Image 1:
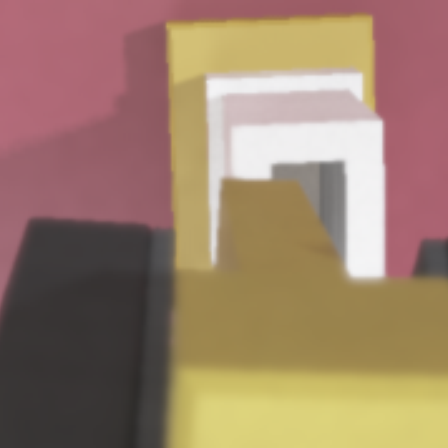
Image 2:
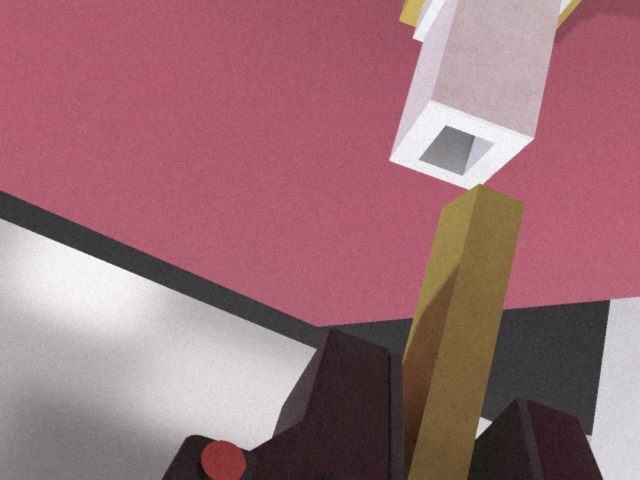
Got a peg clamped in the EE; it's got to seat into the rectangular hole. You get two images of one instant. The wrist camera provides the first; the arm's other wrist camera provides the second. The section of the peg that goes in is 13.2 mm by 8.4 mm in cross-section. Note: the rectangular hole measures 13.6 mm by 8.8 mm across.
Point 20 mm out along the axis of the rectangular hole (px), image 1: (329, 264)
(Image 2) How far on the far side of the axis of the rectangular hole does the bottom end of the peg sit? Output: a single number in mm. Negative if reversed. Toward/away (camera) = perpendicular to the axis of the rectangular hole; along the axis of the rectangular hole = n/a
2
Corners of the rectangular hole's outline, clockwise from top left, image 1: (270, 163), (346, 159), (347, 274), (272, 277)
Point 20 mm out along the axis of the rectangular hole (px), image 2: (428, 257)
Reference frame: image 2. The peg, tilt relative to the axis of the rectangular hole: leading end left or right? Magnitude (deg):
Right, 1°
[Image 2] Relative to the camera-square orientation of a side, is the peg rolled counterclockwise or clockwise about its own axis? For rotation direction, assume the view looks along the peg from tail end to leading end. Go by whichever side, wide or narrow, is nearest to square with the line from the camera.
Clockwise
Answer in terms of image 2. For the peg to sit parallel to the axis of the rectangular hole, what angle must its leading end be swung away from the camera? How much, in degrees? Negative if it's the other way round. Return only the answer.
1
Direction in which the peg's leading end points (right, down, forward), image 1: [0.07, -0.02, 1.00]
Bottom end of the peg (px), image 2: (481, 205)
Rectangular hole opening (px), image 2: (454, 152)
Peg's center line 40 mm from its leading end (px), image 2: (424, 444)
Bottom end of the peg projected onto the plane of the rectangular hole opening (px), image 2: (490, 165)
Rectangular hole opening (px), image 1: (309, 219)
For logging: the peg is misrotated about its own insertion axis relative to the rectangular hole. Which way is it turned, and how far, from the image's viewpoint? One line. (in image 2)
clockwise 5 degrees
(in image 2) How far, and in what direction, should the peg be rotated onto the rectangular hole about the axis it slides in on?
5 degrees counterclockwise
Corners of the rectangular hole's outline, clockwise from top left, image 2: (445, 124), (496, 143), (462, 176), (417, 159)
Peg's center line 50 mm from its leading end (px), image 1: (301, 397)
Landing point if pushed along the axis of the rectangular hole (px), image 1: (250, 221)
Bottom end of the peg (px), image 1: (255, 238)
